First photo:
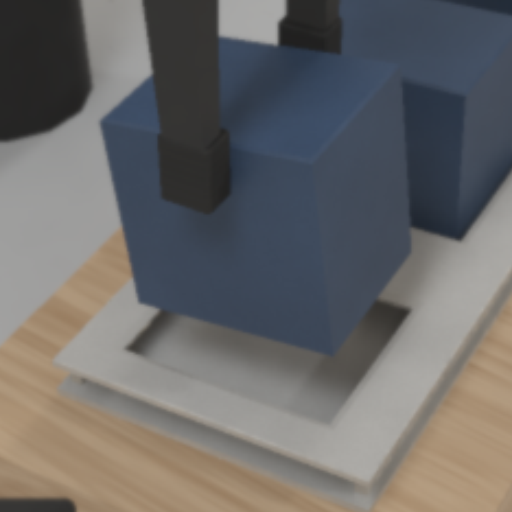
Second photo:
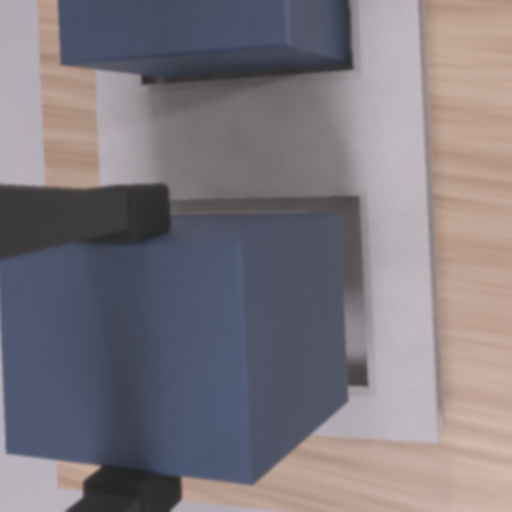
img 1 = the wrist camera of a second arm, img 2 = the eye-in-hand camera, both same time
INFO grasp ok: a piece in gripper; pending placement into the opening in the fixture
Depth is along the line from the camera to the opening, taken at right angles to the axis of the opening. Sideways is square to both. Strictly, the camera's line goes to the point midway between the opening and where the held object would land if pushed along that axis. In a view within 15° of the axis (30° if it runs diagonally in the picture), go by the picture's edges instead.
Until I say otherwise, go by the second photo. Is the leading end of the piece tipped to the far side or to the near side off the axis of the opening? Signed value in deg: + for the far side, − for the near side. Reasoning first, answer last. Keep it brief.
If it were straight, the piece would be seen about 23° from end-on
It's seen about 28° from end-on
Its back end leans 28 - 23 = 5° to the far side, so its leading end points to the near side
Answer: -5

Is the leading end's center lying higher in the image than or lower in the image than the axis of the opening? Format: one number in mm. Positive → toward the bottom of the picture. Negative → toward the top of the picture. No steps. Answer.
+1.2

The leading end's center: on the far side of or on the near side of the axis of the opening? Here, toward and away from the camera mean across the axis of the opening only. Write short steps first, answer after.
The second photo: leading end at (238, 302), opening at (250, 290)
The first photo: leading end at (275, 280), opening at (268, 325)
Let g be the gap along the axis, d the offset away from the second photo's camera, and s the offset downward in the second photo
s ≈ 1.2 mm
In the second photo it looks 3.7 mm out along the axis: 0.38 g + 0.93 d - 0.01 s = 3.7
In the first photo it looks 10.4 mm out along the axis: 0.75 g + 0.06 d - 0.66 s = 10.4
Solving: g = 15.1 mm, d = -2.2 mm
Answer: near side
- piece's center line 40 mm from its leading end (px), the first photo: (255, 131)
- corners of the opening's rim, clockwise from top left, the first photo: (217, 242), (413, 305), (329, 421), (122, 346)
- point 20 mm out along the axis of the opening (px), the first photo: (265, 259)
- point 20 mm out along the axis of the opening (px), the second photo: (219, 305)
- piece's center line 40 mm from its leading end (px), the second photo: (143, 342)
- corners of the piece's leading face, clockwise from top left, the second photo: (140, 217), (338, 216), (346, 396), (147, 380)
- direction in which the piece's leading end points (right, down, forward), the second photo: [0.42, -0.01, 0.91]
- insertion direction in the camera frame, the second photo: [0.34, 0.00, 0.94]
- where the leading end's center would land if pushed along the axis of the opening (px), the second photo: (260, 291)
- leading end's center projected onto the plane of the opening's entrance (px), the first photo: (277, 328)

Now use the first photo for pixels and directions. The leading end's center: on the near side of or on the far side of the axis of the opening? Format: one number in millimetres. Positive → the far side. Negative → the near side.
-1.3

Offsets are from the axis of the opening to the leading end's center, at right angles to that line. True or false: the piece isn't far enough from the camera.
True
